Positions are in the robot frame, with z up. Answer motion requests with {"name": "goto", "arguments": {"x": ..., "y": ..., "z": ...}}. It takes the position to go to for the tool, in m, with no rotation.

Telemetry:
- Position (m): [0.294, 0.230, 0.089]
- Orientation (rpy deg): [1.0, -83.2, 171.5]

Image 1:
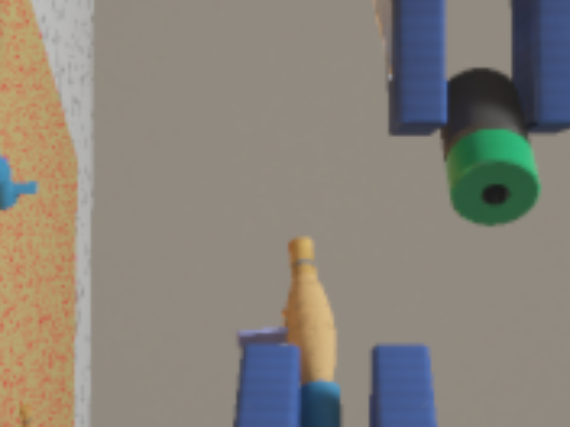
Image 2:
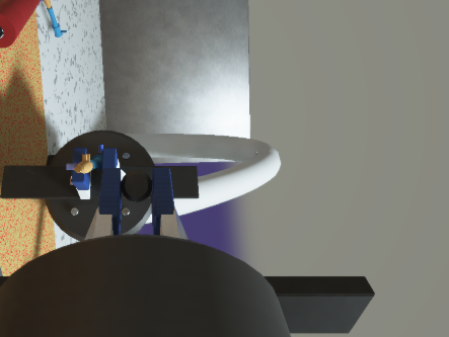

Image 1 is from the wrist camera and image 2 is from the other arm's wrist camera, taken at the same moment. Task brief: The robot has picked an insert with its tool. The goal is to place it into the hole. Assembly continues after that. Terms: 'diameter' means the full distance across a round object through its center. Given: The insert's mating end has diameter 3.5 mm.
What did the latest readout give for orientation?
[1.0, -83.2, 171.5]
